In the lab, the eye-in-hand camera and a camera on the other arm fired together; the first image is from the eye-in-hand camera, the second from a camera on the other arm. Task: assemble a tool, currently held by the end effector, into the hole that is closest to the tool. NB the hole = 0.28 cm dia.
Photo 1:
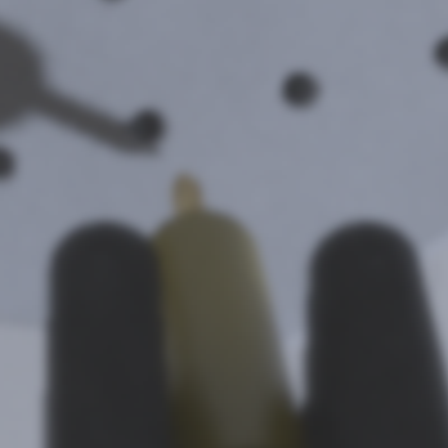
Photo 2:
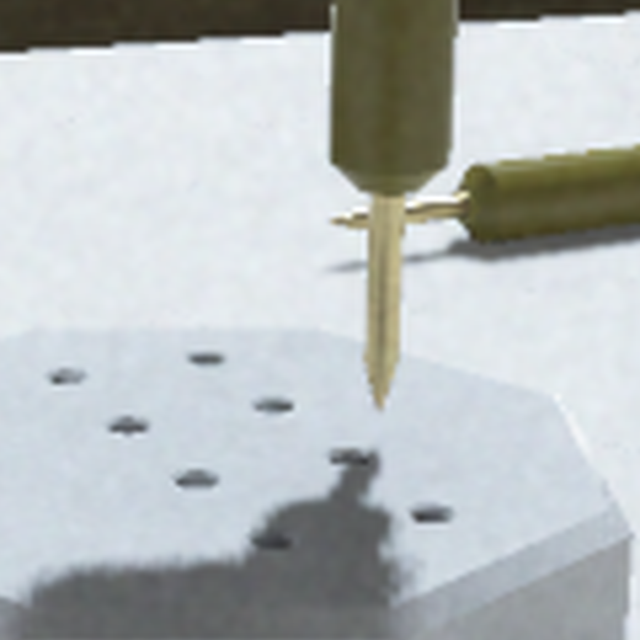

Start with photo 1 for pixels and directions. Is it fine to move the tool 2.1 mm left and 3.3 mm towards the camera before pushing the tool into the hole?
Yes. It's already straight, so go ahead.
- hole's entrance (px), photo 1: [146, 127]
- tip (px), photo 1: [182, 173]
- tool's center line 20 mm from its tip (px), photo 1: [201, 274]
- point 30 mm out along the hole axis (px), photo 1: [171, 278]
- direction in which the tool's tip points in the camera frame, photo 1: [-0.04, -0.44, 0.90]
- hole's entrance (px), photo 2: [347, 456]
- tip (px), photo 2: [379, 411]
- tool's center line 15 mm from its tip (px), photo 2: [387, 209]
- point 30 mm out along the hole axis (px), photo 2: [362, 39]
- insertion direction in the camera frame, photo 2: [-0.01, 0.95, 0.30]
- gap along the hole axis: 2.3 mm
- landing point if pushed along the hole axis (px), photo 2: [378, 441]
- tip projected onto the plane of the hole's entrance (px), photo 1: [180, 163]
